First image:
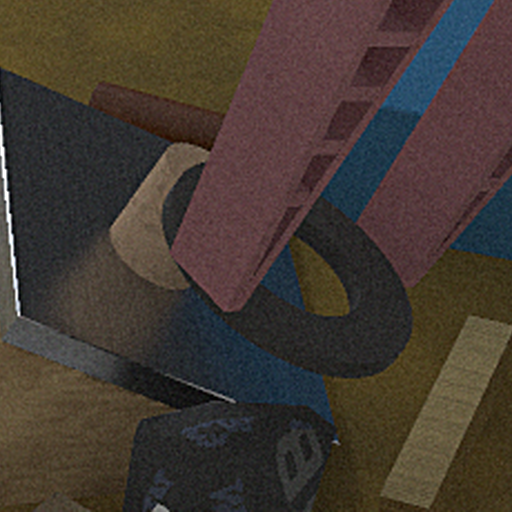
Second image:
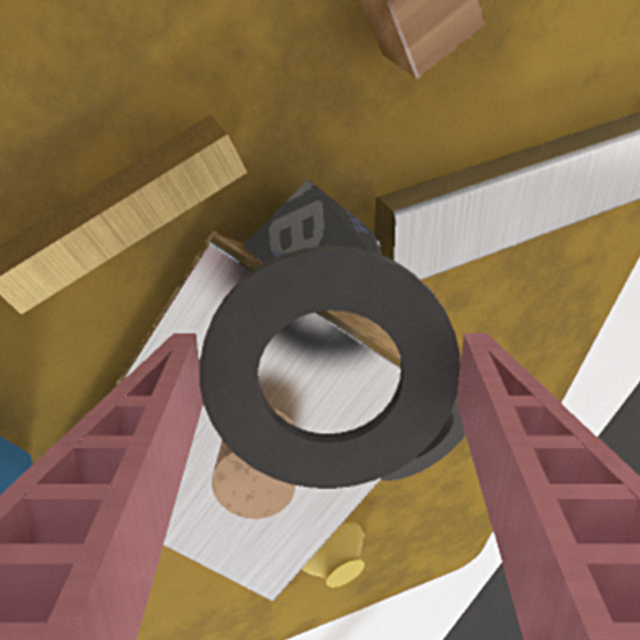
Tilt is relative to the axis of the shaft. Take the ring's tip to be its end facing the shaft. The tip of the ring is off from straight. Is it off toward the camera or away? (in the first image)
away

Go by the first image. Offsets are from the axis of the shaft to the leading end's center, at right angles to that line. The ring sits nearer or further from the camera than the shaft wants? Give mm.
Nearer, 35 mm.

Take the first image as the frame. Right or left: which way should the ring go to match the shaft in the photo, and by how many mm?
Left, 25 mm

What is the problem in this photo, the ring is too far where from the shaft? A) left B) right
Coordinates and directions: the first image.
B
